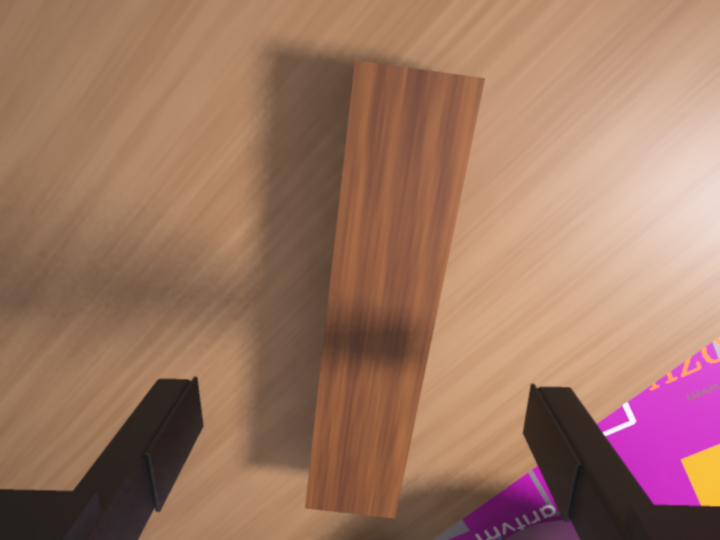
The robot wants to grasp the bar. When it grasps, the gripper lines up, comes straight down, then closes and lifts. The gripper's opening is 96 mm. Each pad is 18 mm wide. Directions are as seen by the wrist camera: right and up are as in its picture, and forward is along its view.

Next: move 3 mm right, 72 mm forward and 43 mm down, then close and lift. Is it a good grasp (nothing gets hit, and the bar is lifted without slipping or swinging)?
Yes

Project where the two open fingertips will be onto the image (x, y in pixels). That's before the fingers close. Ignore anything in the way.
[262, 450] and [473, 455]
